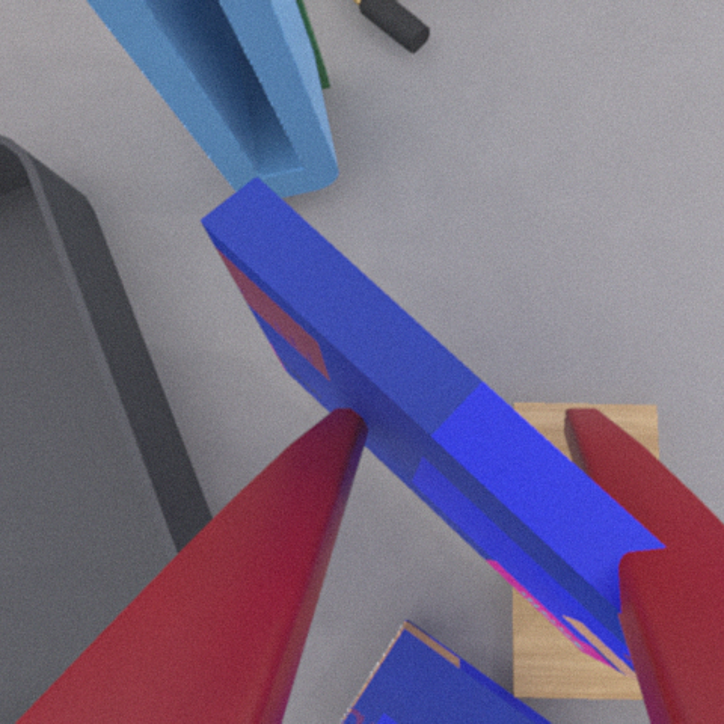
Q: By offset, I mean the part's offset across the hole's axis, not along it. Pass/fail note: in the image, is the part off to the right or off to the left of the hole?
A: Off to the right
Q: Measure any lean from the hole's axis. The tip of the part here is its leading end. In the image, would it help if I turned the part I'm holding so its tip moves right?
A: Yes
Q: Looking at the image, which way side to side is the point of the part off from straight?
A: Left
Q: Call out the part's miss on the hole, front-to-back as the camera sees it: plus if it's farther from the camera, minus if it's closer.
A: +3 mm
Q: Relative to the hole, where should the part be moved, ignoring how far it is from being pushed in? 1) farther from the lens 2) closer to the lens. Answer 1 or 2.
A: 2
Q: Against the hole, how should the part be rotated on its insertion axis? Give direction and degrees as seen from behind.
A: Anticlockwise 9°
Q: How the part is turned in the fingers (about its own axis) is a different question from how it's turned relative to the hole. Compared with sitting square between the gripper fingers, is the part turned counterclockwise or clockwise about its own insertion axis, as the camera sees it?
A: Clockwise
